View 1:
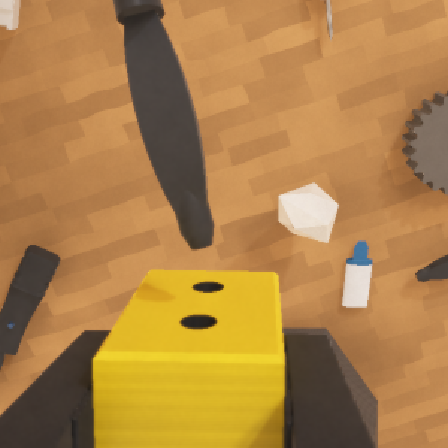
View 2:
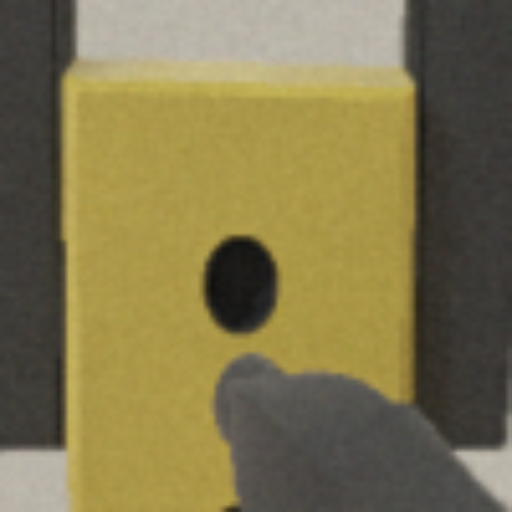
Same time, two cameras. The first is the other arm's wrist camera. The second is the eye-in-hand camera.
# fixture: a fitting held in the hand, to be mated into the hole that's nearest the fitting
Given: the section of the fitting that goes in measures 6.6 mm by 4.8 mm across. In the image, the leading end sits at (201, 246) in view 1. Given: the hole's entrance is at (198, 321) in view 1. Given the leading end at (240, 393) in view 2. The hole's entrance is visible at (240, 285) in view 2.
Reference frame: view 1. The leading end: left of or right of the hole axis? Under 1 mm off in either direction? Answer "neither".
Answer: neither

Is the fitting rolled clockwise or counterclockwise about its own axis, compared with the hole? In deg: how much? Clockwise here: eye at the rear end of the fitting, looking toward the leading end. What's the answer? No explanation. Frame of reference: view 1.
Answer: counterclockwise, 2.6°

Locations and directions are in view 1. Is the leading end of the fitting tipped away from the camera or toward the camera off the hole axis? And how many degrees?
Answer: toward, 4.6°

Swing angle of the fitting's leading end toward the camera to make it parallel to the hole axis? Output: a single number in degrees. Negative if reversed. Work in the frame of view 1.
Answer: -4.6

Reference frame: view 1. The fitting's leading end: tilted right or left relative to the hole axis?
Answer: right

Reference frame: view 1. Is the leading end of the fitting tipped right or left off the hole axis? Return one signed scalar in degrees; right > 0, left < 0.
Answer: 14.7

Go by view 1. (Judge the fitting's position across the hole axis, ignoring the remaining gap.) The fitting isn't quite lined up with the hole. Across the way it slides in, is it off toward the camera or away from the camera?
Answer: away
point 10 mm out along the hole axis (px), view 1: (198, 247)
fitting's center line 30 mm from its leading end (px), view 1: (144, 29)
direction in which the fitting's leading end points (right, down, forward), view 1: [0.24, 0.96, 0.13]
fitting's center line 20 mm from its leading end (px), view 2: (333, 482)
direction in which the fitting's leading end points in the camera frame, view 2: [-0.48, -0.25, 0.84]
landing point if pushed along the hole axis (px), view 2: (240, 366)
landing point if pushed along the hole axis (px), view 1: (201, 309)

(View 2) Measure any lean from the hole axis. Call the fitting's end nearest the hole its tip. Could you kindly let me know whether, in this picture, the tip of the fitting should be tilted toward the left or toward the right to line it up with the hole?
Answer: The tip should be tilted toward the right.

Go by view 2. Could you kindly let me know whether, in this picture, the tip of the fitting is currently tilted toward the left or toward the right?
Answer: The tip is tilted toward the left.

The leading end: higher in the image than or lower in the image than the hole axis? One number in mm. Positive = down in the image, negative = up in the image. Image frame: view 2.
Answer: 5.5

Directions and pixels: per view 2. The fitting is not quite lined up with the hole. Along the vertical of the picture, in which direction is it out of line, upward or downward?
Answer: Downward
